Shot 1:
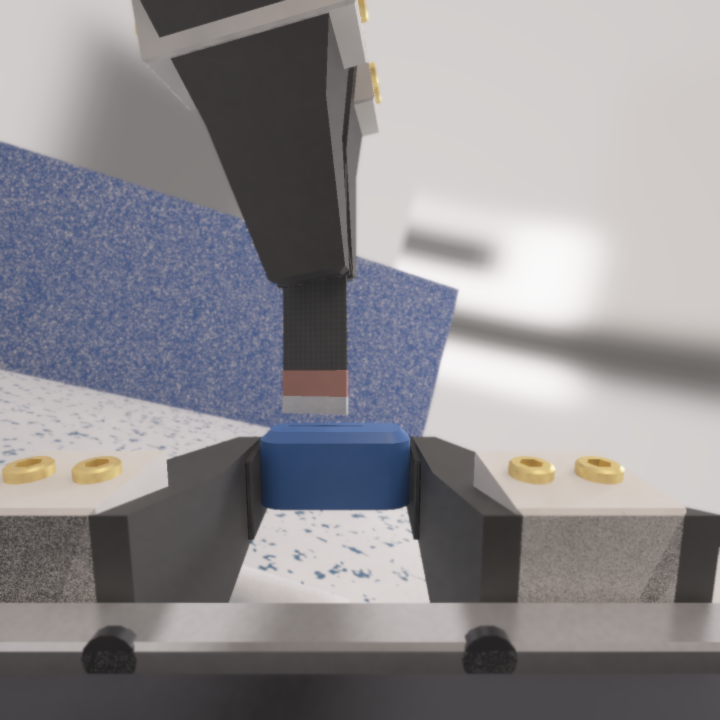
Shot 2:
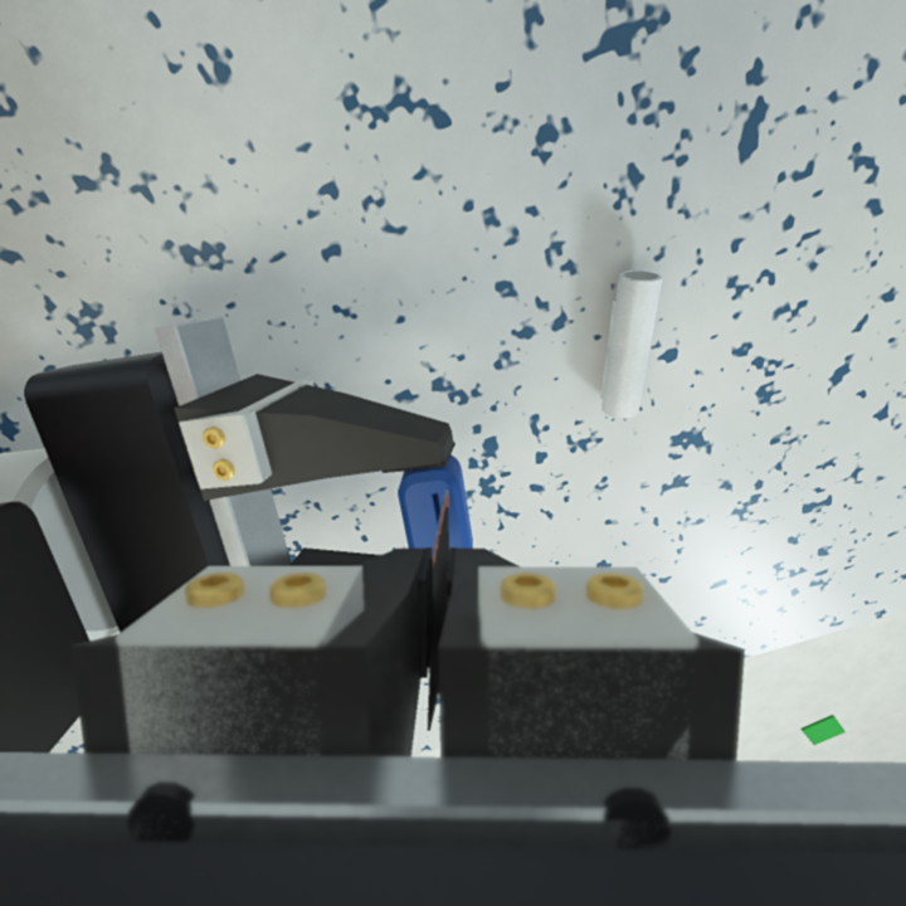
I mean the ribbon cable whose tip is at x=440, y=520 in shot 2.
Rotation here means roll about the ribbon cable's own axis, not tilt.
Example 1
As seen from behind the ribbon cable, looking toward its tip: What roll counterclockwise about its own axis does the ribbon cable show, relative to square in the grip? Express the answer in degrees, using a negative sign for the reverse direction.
-11.9

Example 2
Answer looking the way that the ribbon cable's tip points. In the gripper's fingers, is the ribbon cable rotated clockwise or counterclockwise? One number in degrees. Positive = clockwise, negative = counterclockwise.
+11.9
